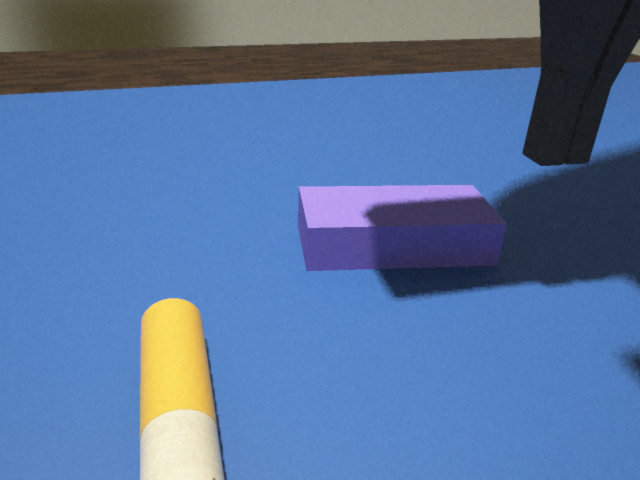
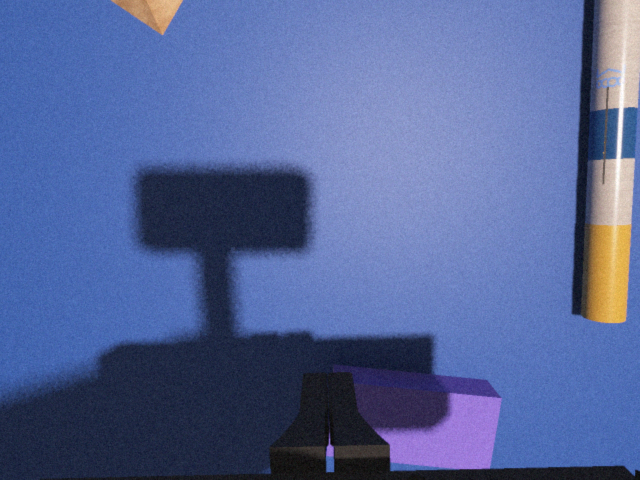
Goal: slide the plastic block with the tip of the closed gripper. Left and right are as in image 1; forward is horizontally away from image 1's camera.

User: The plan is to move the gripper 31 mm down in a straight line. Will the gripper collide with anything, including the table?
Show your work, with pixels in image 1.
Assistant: Path of the gripper's tip: (554, 158) to (531, 245)
Height above the table: 45 mm to 15 mm
Nothing is in the way.
Answer: No.
